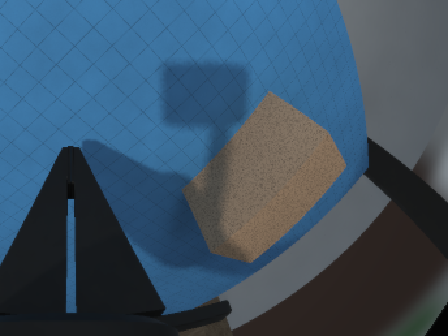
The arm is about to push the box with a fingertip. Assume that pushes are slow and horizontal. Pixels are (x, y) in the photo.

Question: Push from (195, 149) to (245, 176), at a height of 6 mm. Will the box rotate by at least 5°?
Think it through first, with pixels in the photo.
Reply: In the photo, it goes mostly right.
The center of mass is at (265, 181). Projected to the push's height, it's at (248, 161).
The push's line passes below the center of mass.
Pushing right, below the center of mass, turns it counterclockwise.
Answer: Yes.
